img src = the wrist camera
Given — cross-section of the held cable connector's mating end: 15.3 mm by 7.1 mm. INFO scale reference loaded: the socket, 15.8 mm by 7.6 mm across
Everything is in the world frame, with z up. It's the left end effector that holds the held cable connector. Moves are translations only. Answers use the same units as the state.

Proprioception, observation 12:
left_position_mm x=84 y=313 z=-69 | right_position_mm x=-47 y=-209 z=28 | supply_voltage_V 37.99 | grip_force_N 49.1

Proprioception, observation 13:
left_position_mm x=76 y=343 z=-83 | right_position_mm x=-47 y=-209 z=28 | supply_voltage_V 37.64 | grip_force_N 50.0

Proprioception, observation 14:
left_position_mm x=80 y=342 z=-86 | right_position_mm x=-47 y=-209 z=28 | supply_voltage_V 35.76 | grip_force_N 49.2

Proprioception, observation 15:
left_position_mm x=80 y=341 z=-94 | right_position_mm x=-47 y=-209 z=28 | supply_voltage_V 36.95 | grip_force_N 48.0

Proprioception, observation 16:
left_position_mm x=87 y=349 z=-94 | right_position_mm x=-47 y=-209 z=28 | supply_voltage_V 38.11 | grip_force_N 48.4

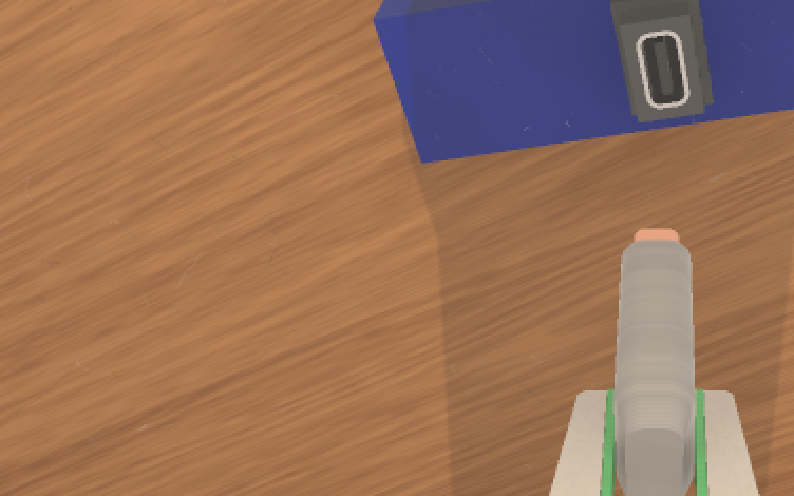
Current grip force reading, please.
48.4 N
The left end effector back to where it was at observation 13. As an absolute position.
x=76 y=343 z=-83
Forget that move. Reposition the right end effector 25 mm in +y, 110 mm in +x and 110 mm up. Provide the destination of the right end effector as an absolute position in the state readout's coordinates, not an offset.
x=63 y=-184 z=138
